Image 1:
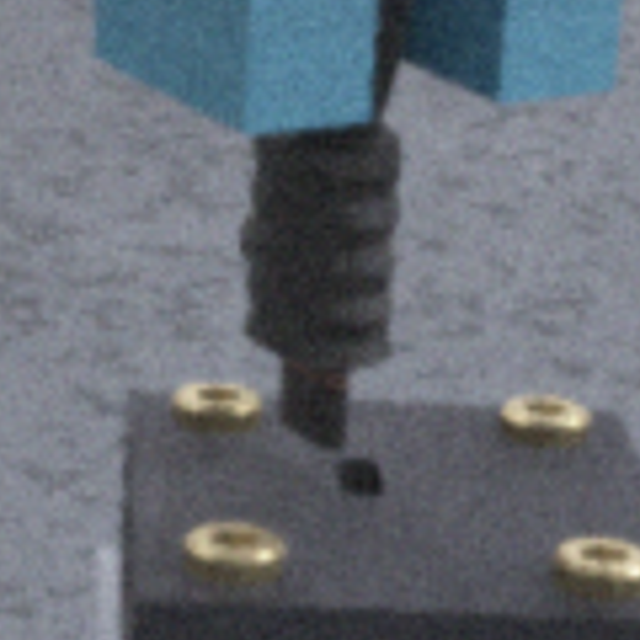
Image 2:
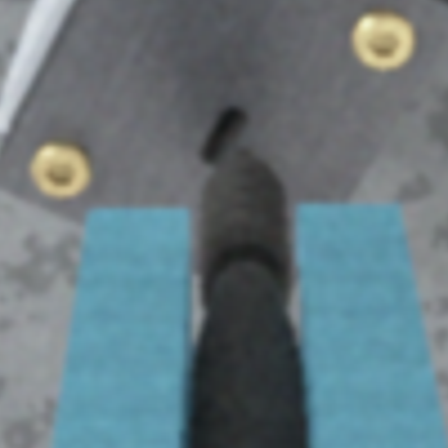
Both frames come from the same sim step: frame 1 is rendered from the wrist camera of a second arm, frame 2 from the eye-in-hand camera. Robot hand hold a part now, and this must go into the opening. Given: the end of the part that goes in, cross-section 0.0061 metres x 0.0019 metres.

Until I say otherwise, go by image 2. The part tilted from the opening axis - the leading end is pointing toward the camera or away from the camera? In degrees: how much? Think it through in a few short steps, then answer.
If it were straight, the part would be seen about 33° from end-on
It's seen about 31° from end-on
Its back end leans 33 - 31 = 2° toward the camera, so its leading end points away from the camera
Final answer: away, 2°
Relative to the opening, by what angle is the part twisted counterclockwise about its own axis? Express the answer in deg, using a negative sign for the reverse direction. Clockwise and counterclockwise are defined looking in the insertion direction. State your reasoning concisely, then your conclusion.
Across its leading end, its midline runs from (233, 174) to (252, 174)
Matched to the opening, that would run from (234, 170) to (251, 178)
So it's rolled about 28° counterclockwise
Final answer: 28
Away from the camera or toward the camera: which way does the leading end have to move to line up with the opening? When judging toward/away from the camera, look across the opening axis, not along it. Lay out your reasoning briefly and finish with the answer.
Image 2: leading end at (243, 174), opening at (224, 136)
Image 1: leading end at (311, 433), opening at (359, 477)
Let g be the gap along the axis, d the offset away from image 2's camera, and s the offset to the right in image 2
s ≈ 2.0 mm
In image 2 it looks 3.4 mm out along the axis: 0.53 g + 0.85 d - 0.01 s = 3.4
In image 1 it looks 2.4 mm out along the axis: 0.95 g + 0.28 d - 0.16 s = 2.4
Solving: g = 2.1 mm, d = 2.7 mm
Final answer: toward
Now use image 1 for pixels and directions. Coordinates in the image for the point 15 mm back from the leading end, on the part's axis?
(324, 193)
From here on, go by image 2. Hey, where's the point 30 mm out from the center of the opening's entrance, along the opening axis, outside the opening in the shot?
(209, 347)
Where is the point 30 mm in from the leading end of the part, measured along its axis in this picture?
(247, 386)
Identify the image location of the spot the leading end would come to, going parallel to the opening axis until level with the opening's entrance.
(243, 162)
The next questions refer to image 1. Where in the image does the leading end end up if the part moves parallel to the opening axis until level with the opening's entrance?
(309, 465)
